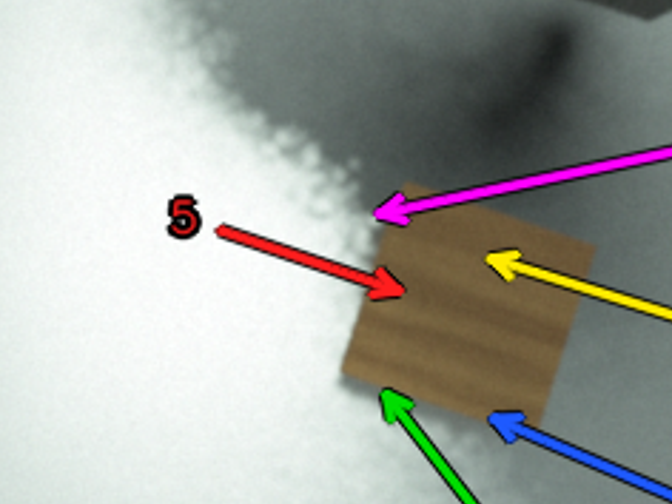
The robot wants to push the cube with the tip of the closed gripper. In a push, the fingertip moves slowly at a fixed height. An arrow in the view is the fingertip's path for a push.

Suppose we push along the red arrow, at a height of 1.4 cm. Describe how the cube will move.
It slides along with almost no turn.

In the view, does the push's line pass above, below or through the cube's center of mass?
Through it

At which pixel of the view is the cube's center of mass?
(460, 312)

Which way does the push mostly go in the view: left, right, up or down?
right

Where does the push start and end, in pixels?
From (221, 230) to (398, 290)
